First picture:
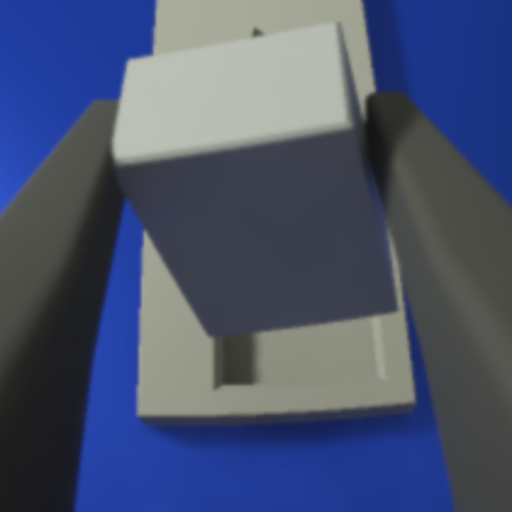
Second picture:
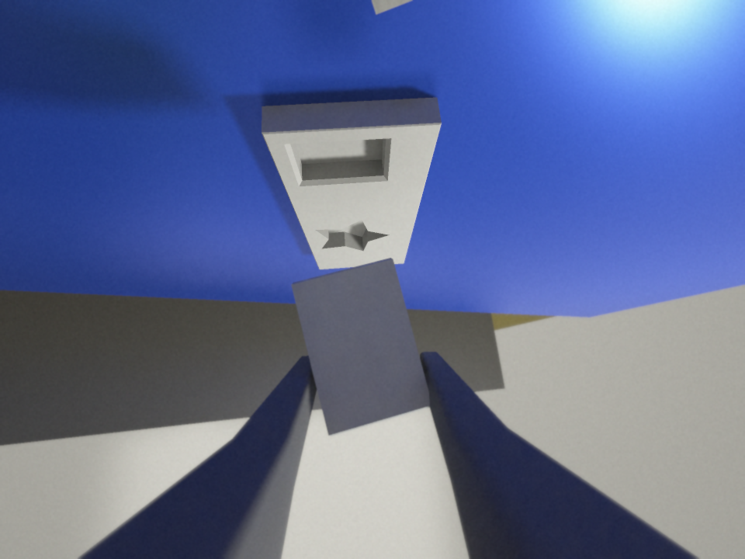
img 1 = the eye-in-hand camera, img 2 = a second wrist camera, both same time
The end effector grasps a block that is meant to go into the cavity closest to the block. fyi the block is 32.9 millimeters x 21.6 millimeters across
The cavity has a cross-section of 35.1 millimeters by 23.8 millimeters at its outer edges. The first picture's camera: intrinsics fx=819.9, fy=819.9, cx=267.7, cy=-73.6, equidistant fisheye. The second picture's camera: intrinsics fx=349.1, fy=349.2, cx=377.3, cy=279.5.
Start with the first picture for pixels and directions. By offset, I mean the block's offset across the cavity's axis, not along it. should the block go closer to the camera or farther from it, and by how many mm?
farther from the camera, 4 mm
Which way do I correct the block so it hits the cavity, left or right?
left
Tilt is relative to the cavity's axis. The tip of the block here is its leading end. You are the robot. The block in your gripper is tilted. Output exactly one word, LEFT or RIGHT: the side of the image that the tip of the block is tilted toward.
RIGHT
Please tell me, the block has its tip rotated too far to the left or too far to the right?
Too far to the right.
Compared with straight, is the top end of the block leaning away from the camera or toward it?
Away
